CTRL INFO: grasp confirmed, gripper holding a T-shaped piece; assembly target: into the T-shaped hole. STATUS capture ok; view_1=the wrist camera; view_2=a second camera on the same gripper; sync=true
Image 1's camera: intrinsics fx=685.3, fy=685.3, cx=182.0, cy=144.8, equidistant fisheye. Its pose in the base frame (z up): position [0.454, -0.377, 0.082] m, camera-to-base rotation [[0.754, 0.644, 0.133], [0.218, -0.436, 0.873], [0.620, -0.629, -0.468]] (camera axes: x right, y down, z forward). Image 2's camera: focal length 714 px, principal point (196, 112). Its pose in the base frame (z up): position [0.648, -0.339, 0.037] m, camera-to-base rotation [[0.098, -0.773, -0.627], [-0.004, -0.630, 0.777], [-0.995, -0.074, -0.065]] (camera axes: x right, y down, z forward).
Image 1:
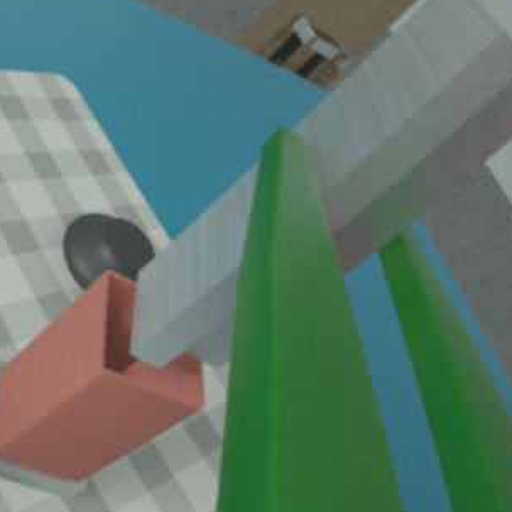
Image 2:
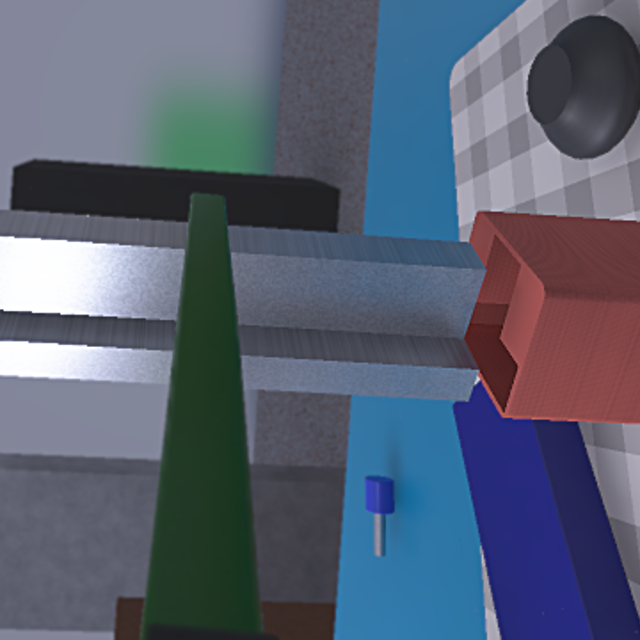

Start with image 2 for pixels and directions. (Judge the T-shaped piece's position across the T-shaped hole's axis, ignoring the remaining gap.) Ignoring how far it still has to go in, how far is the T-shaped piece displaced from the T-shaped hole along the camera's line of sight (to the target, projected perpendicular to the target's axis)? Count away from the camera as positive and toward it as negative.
-3.0 mm
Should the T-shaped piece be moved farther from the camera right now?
Yes
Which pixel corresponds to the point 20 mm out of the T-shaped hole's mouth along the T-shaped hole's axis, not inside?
(410, 303)
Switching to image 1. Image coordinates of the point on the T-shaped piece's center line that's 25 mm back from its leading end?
(236, 287)
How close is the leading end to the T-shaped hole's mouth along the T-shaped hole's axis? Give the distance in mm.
8.6 mm
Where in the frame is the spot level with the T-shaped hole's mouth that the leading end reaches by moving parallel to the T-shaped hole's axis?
(158, 347)
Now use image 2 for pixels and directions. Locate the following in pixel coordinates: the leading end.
(461, 306)
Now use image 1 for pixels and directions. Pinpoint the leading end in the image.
(177, 333)
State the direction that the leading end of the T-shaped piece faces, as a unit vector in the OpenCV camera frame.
[-0.62, 0.64, 0.46]
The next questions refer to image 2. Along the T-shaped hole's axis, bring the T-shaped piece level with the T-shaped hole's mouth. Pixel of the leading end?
(496, 308)
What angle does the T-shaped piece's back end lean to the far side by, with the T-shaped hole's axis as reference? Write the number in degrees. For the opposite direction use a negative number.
0
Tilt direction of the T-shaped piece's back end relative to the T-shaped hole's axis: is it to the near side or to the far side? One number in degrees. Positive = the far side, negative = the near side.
0
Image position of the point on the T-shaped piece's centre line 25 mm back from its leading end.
(358, 299)
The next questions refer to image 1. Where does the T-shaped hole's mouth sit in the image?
(154, 339)
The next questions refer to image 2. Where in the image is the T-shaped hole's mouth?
(490, 308)
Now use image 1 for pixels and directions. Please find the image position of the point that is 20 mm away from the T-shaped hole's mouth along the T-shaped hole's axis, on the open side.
(198, 304)
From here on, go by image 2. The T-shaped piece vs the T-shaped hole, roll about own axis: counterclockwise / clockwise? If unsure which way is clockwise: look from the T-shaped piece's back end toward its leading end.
Clockwise
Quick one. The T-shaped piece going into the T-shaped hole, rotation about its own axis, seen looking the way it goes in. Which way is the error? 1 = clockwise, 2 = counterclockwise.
1
